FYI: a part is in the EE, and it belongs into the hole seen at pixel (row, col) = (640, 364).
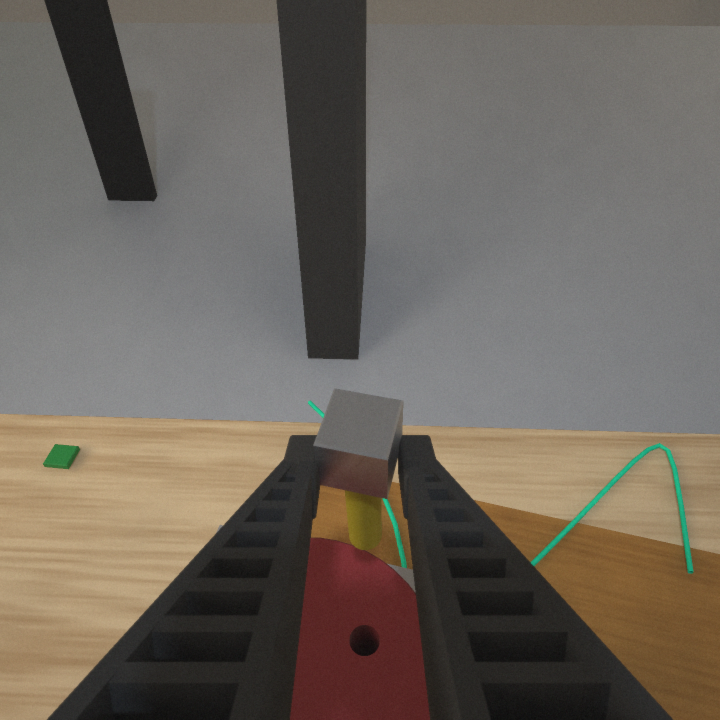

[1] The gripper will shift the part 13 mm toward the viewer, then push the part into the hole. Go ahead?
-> Not yet. Tilt the part's top 4.6 degrees away from the viewer, pivoting on its tip. Then make that move, and slide it straight in.
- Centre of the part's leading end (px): [365, 534]
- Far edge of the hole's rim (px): [364, 624]
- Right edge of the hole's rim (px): [379, 640]
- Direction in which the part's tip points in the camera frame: [0.03, 0.67, 0.74]
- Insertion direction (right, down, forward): [0.01, 0.73, 0.68]
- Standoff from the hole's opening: 42 mm
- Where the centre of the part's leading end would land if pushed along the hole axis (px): [365, 600]
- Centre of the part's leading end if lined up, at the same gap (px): [364, 577]
